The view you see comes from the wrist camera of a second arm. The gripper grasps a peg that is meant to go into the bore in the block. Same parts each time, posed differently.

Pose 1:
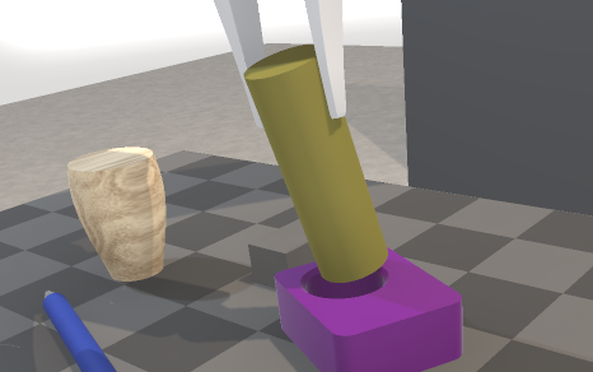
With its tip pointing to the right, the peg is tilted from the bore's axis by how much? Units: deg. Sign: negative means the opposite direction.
+13
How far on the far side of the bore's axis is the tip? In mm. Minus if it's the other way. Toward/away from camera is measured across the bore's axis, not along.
+7.5
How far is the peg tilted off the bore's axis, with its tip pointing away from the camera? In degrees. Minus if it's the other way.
+7
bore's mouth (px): (344, 278)
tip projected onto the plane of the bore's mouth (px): (354, 270)
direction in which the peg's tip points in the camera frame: [0.30, 0.77, 0.57]

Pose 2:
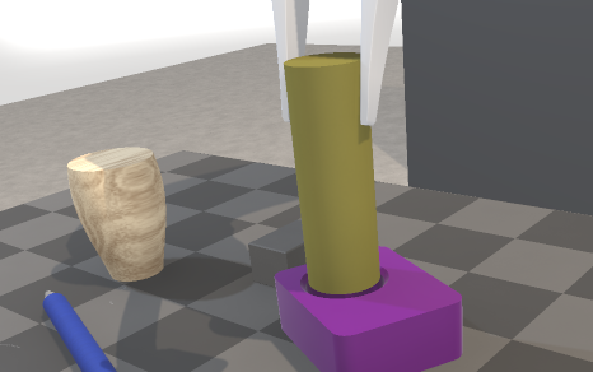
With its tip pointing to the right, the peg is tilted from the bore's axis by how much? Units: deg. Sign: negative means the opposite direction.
0
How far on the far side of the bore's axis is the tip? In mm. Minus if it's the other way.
0.0
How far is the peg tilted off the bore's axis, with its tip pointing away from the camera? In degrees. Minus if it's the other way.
0
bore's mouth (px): (344, 278)
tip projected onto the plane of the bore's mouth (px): (344, 278)
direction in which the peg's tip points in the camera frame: [0.08, 0.87, 0.49]
